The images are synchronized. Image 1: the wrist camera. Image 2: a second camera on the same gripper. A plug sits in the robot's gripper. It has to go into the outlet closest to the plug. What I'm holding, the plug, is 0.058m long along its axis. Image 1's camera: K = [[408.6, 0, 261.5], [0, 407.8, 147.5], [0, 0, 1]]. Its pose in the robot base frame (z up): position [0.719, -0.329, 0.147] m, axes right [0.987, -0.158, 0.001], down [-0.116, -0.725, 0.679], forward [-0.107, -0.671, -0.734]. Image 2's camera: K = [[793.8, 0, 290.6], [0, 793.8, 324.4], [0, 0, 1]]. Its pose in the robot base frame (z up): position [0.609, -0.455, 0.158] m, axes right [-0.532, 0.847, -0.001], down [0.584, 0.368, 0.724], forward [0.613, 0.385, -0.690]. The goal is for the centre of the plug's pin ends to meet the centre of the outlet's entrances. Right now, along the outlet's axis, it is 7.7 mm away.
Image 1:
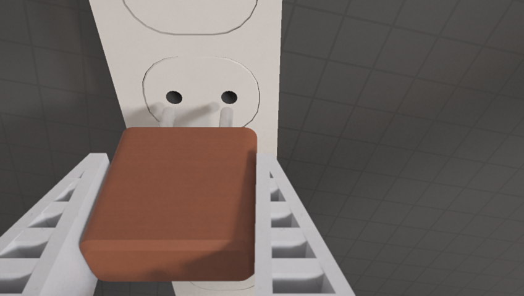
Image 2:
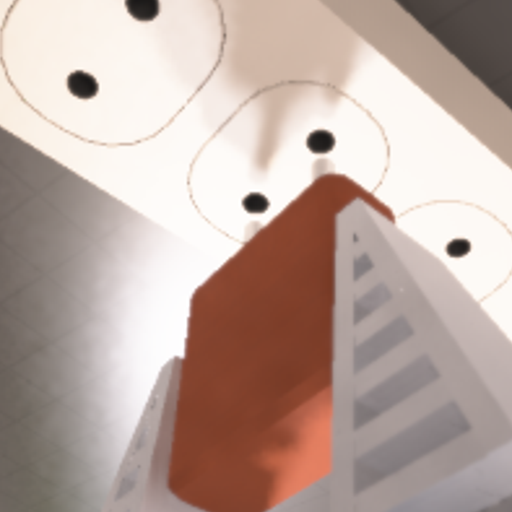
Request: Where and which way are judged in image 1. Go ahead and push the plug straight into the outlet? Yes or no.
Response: Yes. It's lined up and straight, so slide it straight in.
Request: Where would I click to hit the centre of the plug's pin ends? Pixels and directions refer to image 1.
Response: (198,111)
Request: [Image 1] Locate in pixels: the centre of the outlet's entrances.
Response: (201,97)
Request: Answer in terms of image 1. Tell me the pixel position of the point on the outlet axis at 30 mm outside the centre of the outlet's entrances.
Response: (190,158)
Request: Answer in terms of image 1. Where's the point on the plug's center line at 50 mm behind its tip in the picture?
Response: (174,238)
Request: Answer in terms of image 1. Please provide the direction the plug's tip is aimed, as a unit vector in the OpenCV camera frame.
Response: [0.00, -0.68, 0.73]
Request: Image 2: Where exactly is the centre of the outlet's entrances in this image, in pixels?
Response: (287,173)
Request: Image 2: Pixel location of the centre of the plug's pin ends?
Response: (287,197)
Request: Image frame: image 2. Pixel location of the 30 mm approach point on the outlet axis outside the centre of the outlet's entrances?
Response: (286,280)
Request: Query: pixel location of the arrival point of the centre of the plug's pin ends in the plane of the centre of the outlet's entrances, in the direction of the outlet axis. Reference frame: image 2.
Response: (288,173)
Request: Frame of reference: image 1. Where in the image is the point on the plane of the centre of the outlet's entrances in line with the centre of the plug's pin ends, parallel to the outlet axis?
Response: (201,97)
